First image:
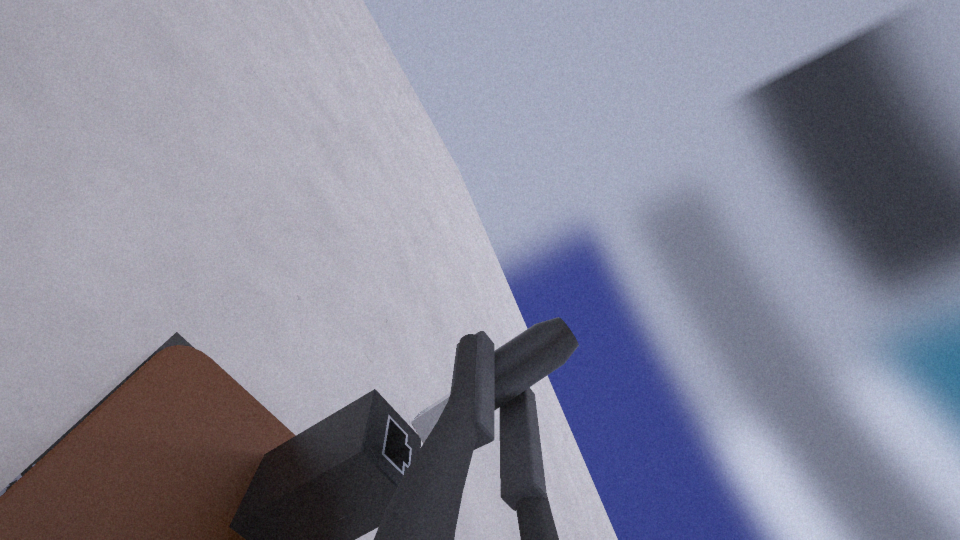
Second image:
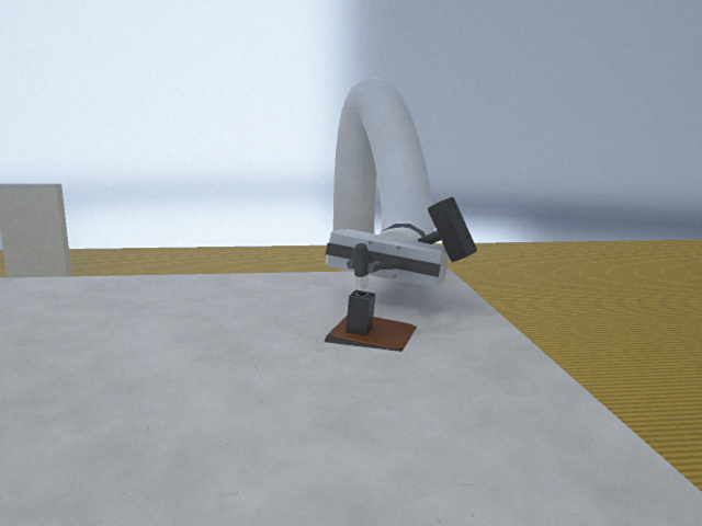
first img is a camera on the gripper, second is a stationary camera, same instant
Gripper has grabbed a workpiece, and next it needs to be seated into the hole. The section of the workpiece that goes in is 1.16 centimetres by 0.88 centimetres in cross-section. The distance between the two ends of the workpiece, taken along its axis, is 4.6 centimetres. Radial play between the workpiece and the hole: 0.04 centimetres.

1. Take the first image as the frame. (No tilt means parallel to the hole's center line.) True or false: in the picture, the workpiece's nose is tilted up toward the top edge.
False
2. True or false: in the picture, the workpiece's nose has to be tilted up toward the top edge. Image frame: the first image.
True
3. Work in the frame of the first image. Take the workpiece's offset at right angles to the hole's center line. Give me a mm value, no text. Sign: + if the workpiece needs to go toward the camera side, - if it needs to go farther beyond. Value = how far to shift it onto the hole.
1.4
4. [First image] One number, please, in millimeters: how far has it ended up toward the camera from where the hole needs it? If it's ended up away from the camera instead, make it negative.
-1.4 mm
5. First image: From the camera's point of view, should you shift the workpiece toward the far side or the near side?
The near side
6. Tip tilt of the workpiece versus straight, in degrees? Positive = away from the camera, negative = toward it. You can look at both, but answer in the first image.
-12°
